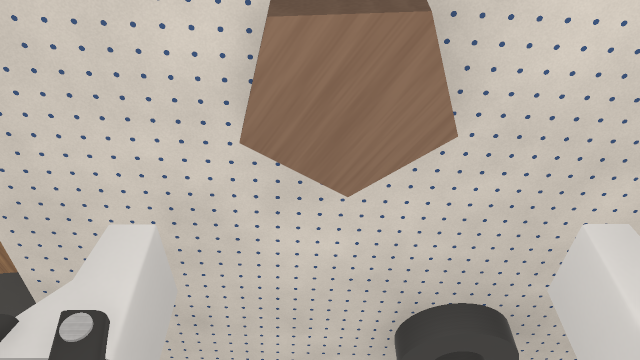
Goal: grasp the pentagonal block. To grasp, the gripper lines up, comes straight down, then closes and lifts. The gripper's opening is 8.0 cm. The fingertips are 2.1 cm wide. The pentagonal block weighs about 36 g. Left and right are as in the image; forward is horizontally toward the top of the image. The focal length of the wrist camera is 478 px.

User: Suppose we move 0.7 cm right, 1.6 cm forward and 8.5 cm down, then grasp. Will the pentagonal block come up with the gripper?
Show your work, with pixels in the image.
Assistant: Open fingertips: (244, 13) and (499, 13)
Their height above the table: 0.9 cm
Way in: clear.
The fingers overlap it by 0.5 cm from their tips.
Width at the pads: 5.6 cm
Once gripped, the pads press on it about 20° from head-on.
Weight: about 36 g
Center of mass: (347, 99), 2.9 cm horizontally from the middle of where it's gripped
The pads can hold that.
Answer: Yes

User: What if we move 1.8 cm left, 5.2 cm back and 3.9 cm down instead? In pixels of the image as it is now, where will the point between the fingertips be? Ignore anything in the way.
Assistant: (292, 269)

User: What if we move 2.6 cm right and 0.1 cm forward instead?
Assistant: (494, 256)

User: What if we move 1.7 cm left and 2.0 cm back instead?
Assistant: (285, 315)

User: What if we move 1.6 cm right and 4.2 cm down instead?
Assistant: (414, 136)

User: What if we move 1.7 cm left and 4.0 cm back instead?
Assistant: (288, 359)
